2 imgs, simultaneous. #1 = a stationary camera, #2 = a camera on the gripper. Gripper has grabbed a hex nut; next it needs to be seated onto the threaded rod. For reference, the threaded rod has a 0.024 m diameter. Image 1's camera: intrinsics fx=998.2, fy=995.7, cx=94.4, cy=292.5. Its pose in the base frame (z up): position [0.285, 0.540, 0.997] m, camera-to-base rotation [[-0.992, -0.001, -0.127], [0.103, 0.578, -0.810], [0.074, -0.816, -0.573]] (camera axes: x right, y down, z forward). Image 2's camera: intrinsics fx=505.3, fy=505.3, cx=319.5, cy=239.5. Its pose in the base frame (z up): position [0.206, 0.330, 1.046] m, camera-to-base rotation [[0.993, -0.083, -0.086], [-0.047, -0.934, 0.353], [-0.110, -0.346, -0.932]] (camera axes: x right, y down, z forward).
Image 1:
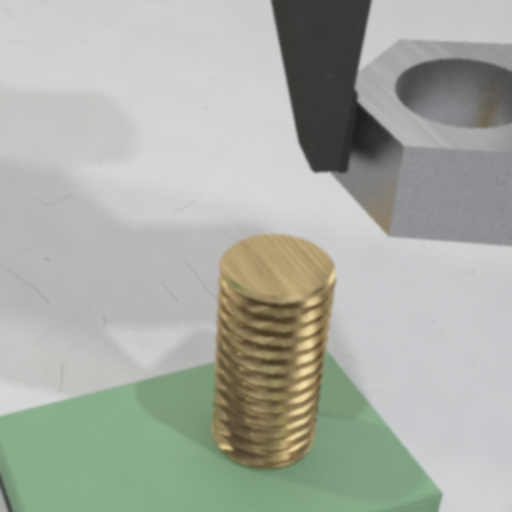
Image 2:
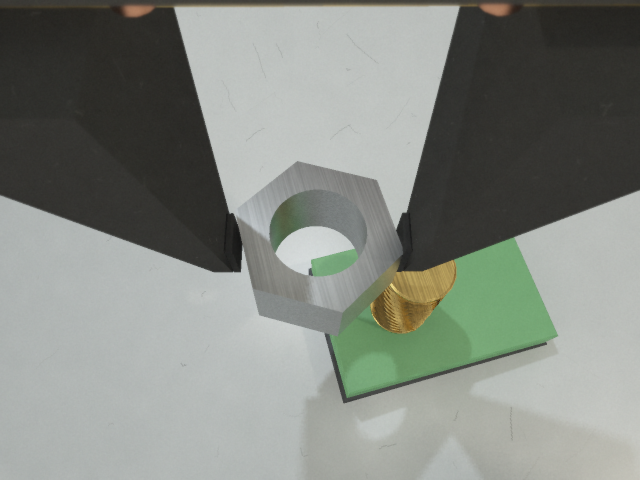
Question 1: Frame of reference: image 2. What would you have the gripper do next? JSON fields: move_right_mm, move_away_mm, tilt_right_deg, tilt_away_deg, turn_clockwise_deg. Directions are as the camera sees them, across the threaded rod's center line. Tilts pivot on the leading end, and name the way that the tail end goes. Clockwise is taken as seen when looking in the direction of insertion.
{"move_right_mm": 30.3, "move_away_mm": 13.7, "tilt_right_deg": 0, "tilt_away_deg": -5, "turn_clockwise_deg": 0}
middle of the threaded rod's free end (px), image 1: [277, 263]
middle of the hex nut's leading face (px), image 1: [444, 182]
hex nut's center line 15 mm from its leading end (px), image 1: [458, 116]
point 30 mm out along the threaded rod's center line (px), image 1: [290, 131]
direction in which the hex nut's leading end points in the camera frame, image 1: [0.06, 0.74, 0.67]
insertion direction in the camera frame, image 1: [0.04, 0.80, 0.60]
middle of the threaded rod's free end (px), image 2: [420, 266]
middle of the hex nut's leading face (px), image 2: [316, 264]
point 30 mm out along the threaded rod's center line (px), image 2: [441, 229]
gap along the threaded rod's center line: 14.4 mm
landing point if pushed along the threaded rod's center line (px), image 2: [316, 279]
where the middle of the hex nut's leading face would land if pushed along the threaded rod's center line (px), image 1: [432, 242]
